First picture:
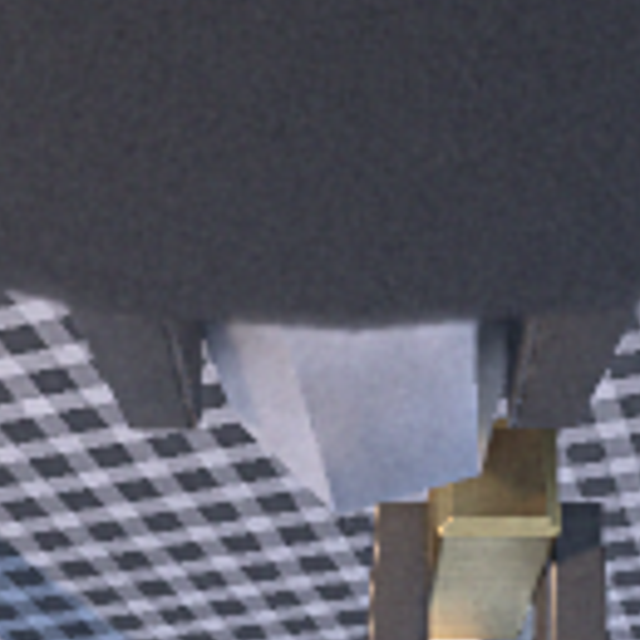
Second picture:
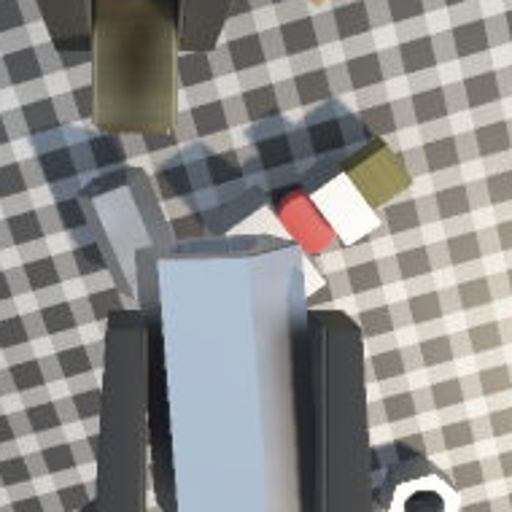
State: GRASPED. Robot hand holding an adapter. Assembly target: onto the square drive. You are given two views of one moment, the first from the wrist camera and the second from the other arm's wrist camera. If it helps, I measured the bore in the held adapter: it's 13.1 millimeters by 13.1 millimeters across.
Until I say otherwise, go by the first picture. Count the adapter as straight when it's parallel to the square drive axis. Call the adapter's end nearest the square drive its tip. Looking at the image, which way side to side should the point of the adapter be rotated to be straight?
Left
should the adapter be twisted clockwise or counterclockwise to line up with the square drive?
clockwise
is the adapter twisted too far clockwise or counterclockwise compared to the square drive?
counterclockwise
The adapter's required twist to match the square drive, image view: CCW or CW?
CW
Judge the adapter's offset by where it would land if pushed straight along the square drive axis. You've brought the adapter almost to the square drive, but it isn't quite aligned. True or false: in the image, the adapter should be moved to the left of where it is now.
False
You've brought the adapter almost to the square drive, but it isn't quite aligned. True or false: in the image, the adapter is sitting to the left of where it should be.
True
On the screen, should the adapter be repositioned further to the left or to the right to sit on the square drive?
It should be repositioned further to the right.
